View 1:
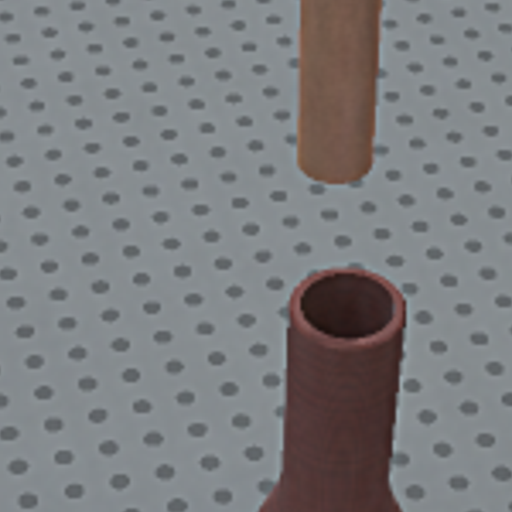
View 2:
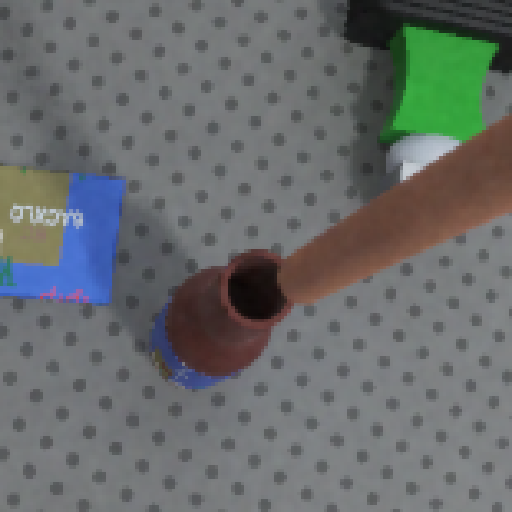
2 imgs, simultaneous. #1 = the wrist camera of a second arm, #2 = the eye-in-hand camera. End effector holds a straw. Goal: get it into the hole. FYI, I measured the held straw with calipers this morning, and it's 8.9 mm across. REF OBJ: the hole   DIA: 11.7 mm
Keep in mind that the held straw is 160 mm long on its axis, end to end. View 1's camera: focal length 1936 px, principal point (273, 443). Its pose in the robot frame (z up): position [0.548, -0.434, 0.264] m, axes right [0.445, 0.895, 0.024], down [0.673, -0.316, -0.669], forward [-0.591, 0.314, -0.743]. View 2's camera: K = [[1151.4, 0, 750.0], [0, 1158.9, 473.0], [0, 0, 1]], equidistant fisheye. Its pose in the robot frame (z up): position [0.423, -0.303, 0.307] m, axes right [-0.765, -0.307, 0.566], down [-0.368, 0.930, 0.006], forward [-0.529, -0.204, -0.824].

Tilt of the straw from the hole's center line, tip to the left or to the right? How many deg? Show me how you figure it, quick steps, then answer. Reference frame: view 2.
Tip at (303, 277)
50 mm back along its center line: (400, 223)
If it were straight, that would be at (388, 218)
The difference has a component of 12.2 px to the right
At about 7.55 px/mm, that's 12.2 / 7.55 = 1.6 mm
Its tail end leans asin(1.6 / 50) = 2° that way, so its tip points to the left
Answer: 2° left
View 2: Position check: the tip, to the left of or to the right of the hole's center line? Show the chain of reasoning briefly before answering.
Tip at (303, 277), hole at (258, 288)
Gap along the axis ≈ 20.0 mm
Pushed straight in, it lands at (280, 294)
Its miss has a component of 21.7 px to the right
Scale that way ≈ 5.31 px/mm
Offset = 21.7 / 5.31 = 4.1 mm
Answer: Right
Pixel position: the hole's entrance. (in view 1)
(347, 305)
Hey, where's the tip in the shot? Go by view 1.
(335, 160)
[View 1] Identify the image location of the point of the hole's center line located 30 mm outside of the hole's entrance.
(362, 110)
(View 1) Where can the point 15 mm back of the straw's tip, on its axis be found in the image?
(339, 52)
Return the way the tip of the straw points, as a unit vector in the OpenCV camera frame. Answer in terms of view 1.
[-0.01, 0.69, 0.72]
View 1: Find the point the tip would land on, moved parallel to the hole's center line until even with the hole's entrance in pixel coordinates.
(327, 286)
